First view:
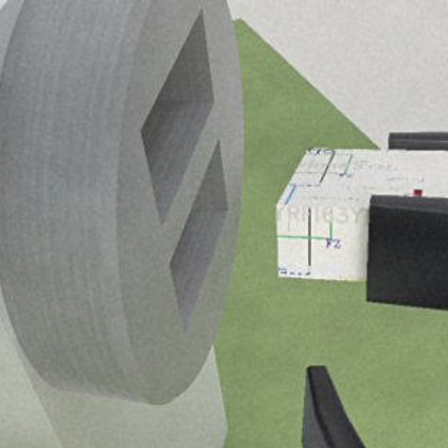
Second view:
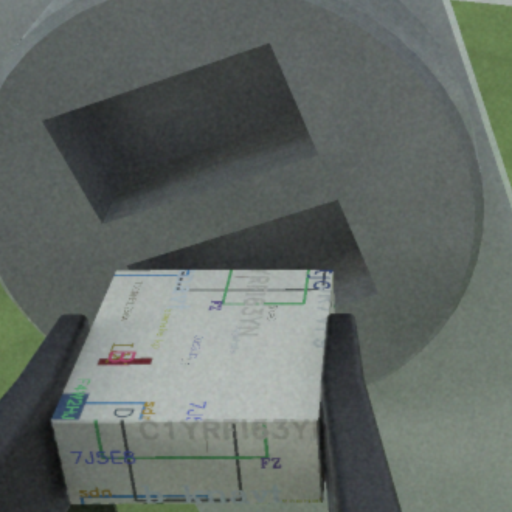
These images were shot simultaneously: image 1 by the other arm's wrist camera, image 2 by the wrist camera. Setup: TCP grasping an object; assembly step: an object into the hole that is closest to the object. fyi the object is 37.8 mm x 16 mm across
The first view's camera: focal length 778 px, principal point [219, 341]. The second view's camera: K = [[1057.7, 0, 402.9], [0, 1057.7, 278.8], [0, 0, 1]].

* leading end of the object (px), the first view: [293, 208]
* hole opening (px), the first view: [202, 234]
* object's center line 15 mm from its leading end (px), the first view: [360, 210]
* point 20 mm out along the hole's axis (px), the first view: [284, 240]
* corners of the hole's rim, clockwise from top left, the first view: [218, 137], [228, 210], [184, 335], [169, 264]
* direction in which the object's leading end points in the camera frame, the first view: [-0.96, -0.08, 0.26]
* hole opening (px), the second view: [254, 279]
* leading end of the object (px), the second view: [228, 307]
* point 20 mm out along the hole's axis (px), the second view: [242, 339]
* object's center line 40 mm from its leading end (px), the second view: [192, 456]
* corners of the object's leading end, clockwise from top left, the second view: [116, 269], [333, 268], [336, 343], [129, 344]
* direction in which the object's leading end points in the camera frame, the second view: [-0.01, -0.52, 0.85]
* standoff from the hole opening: 22.3 mm
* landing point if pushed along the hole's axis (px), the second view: [242, 242]
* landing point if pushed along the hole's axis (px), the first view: [199, 201]

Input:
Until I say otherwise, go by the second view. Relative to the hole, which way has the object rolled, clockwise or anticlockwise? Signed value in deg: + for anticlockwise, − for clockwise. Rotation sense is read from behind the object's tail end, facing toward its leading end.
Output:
-19.0

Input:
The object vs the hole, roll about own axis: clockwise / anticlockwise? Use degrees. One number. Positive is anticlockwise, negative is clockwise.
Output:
-19.0

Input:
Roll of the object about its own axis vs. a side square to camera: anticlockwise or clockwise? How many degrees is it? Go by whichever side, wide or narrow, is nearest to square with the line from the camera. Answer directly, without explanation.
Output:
anticlockwise, 16.4°

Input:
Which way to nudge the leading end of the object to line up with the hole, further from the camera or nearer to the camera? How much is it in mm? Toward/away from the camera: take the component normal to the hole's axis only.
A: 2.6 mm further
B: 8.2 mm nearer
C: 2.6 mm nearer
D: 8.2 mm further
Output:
D

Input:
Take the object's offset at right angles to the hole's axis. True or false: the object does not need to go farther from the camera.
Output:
False

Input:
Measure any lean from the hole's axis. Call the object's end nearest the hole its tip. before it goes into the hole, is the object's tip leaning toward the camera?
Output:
no

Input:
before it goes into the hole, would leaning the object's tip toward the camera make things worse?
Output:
no
